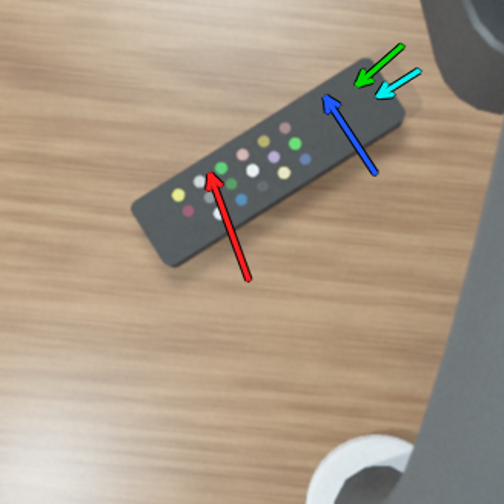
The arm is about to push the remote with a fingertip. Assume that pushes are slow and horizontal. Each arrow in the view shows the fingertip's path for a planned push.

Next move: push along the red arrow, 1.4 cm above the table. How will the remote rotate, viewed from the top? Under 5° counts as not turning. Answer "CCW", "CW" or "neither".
CW
